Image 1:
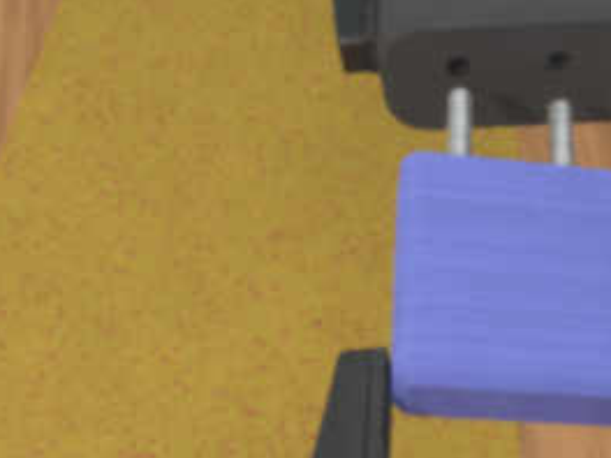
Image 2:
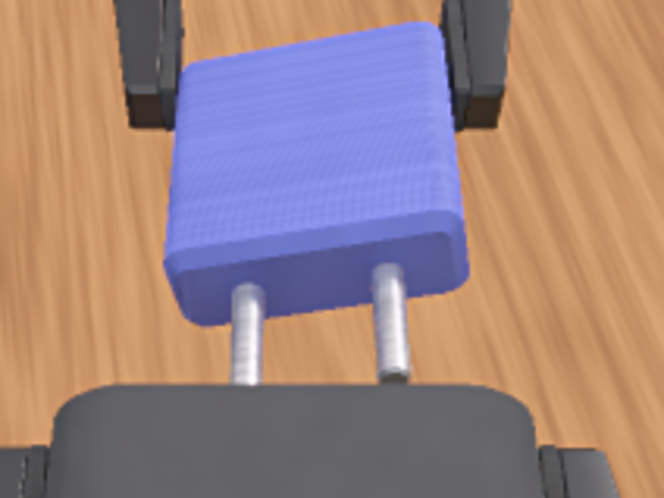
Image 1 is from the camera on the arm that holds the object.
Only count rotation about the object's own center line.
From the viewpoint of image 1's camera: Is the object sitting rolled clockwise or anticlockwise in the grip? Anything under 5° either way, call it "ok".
clockwise

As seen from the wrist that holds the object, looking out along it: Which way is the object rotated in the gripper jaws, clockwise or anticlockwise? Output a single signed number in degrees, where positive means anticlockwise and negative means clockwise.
-12.2

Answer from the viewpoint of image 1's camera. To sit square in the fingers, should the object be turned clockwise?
no

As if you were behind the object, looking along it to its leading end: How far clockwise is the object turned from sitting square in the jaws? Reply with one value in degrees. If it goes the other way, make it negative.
12.2
